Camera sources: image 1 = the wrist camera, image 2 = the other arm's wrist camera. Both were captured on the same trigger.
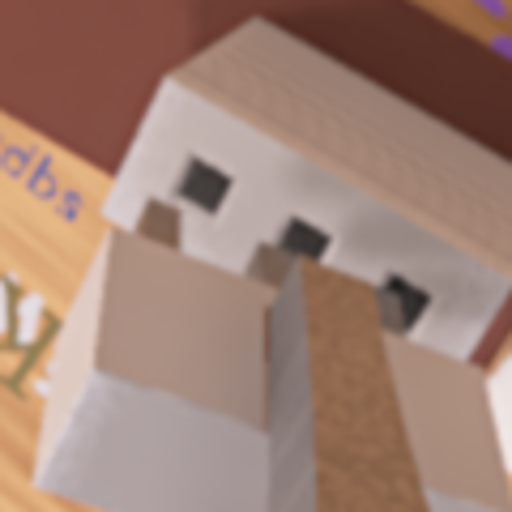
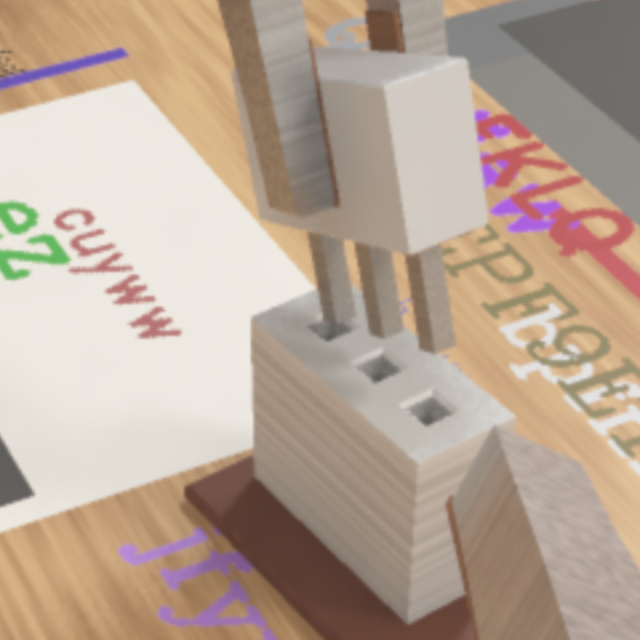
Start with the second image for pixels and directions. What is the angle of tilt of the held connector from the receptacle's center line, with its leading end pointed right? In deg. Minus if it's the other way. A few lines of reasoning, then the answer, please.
Leading end at (386, 332)
30 mm back along its center line: (351, 122)
If it were straight, that would be at (395, 145)
The difference has a component of 44.9 px left
At about 7.55 px/mm, that's 44.9 / 7.55 = 5.9 mm
Its tail end leans asin(5.9 / 30) = 11° that way, so its leading end points right
Final answer: +11
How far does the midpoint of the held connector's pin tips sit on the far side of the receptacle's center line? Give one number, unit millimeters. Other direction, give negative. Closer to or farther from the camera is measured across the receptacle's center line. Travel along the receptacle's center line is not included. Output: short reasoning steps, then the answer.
The second image: leading end at (386, 332), receptacle at (378, 364)
The first image: leading end at (268, 260), receptacle at (301, 246)
Let g be the gap along the axis, d the offset away from the second image's camera, and s the offset to the right in the second image
s ≈ 1.0 mm
In the second image it looks 4.6 mm out along the axis: 0.79 g + 0.61 d = 4.6
In the first image it looks -1.7 mm across the axis (right is positive): 0.87 d - 0.49 s = -1.7
Solving: g = 6.9 mm, d = -1.4 mm
Final answer: -1.4
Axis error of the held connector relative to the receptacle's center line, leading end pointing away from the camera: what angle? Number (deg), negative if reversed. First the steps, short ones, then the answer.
If it were straight, the held connector would be seen about 53° from end-on
It's seen about 71° from end-on
Its tail end leans 71 - 53 = 18° farther from the camera, so its leading end points closer to the camera
Final answer: -18
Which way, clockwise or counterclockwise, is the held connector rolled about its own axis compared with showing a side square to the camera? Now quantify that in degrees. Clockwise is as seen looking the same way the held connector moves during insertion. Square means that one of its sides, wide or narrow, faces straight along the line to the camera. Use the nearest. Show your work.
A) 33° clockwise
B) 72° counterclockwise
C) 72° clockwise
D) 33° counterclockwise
Across its leading end, its midline runs from (376, 336) to (396, 328)
Square to the camera, that would run from (374, 335) to (399, 330)
So it's rolled about 33° counterclockwise
Final answer: D
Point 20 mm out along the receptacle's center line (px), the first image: (243, 318)
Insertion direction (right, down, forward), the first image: [0.32, -0.31, 0.90]
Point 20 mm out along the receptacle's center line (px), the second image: (383, 249)
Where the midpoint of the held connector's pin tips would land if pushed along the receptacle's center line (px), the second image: (385, 370)
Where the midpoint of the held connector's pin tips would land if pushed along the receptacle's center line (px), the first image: (287, 238)
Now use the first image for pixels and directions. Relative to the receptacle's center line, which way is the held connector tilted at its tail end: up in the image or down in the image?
Down
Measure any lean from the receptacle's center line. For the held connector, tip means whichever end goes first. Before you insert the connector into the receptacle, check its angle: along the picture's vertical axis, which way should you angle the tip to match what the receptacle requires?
Down
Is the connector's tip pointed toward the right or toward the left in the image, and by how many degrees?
Toward the left, 18°
